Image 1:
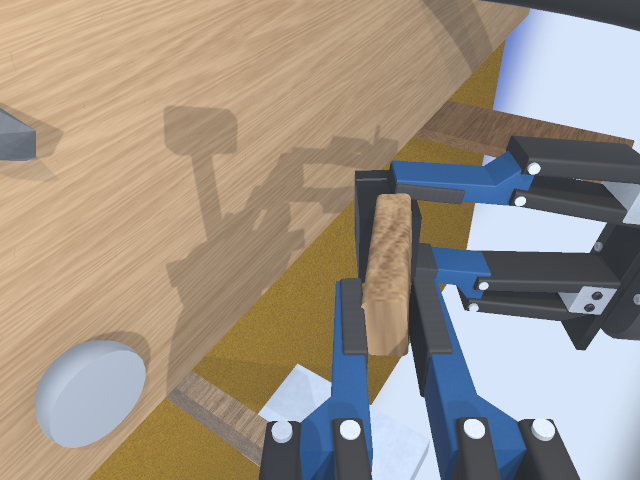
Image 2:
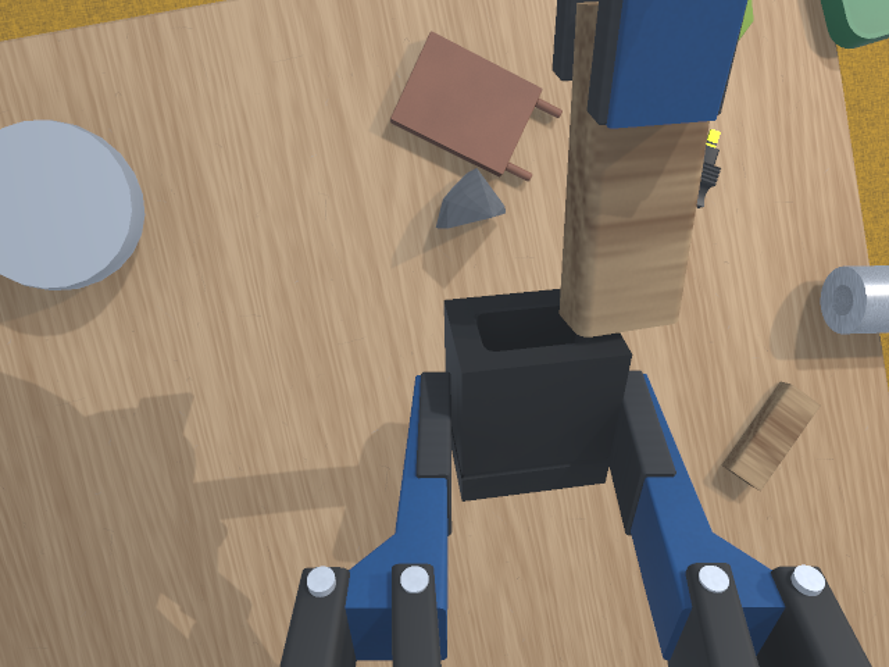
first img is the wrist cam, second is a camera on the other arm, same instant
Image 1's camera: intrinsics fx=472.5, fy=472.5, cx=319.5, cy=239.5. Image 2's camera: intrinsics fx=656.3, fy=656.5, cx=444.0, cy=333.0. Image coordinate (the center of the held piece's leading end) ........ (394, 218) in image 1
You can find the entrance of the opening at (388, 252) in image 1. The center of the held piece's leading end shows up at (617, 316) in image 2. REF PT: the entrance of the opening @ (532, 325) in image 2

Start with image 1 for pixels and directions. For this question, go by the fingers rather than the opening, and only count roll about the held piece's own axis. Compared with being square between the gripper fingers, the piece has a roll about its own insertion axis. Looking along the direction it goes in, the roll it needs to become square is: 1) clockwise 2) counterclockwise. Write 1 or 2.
1
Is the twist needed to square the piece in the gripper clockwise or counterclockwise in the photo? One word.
clockwise
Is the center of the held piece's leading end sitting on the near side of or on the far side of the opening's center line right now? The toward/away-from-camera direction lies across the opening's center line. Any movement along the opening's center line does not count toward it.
Near side
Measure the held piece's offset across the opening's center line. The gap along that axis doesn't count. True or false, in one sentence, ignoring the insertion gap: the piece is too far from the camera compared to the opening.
False, it is not too far from the camera.
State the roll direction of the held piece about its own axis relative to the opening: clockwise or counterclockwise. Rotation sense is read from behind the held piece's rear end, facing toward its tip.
Counterclockwise
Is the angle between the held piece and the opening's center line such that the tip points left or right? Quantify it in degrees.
Right, 9°
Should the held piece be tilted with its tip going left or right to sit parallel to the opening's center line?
Left
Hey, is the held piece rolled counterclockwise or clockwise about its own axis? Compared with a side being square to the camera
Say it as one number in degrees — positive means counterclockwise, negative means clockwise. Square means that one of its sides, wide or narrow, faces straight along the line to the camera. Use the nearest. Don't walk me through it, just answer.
6
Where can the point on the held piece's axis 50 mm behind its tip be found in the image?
(387, 308)
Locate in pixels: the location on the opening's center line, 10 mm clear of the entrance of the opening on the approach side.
(391, 267)
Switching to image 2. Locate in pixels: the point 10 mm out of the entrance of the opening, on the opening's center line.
(536, 286)
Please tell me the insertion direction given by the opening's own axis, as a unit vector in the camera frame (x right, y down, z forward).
[0.02, 0.78, 0.62]
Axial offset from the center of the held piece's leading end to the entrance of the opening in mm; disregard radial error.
1.3 mm
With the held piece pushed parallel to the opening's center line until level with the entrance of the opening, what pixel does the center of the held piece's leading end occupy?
(616, 321)
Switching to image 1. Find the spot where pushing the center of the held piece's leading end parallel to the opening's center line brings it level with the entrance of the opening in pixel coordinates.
(394, 216)
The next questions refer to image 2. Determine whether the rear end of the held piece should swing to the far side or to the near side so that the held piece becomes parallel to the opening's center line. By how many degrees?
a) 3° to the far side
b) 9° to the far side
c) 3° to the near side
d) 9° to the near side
d
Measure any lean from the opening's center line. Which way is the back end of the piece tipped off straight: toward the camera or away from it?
The back end is tipped away from the camera.
